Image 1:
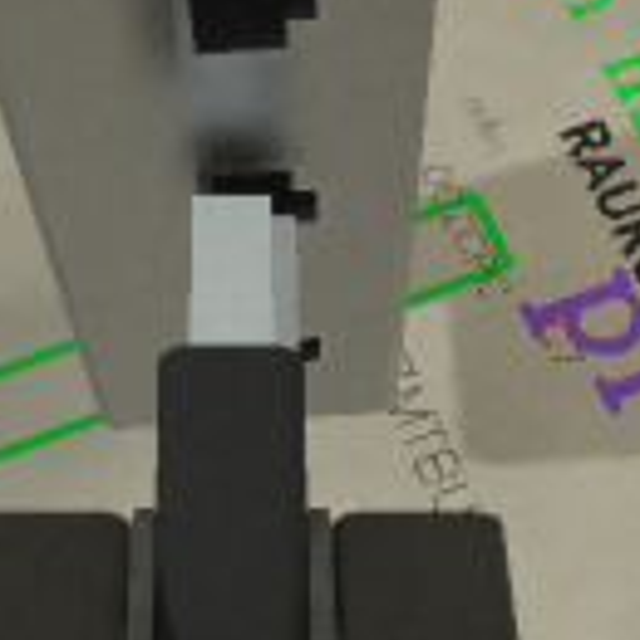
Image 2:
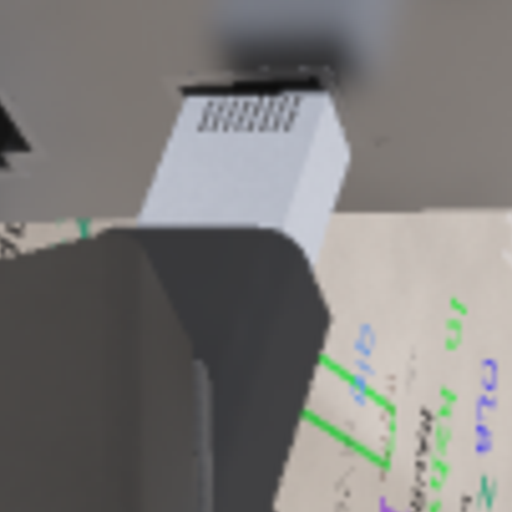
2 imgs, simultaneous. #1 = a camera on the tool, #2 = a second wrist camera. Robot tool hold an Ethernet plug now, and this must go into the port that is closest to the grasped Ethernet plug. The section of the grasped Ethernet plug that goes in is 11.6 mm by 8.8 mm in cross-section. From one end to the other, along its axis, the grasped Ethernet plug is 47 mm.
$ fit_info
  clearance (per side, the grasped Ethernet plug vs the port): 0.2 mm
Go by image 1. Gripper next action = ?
Swing the Ethernet plug's rear end 2 degrees to the right, pivoting on its tip. Roll it 3 degrees anticlockwise, as seen from its rear end. Move the Ethernet plug 0.002 m to the right and 0.002 m further from the camera. Then guide it straight in.
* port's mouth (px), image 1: (254,209)
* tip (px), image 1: (231,228)
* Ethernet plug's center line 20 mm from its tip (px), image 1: (231,440)
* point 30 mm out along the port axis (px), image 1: (271,525)
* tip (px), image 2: (269,123)
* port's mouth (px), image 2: (261,111)
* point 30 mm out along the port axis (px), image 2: (155,430)
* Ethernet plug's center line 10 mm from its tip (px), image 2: (233,222)
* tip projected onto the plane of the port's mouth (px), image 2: (279,92)
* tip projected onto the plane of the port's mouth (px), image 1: (229,197)
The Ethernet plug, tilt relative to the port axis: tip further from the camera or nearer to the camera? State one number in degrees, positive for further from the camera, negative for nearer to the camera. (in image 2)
2
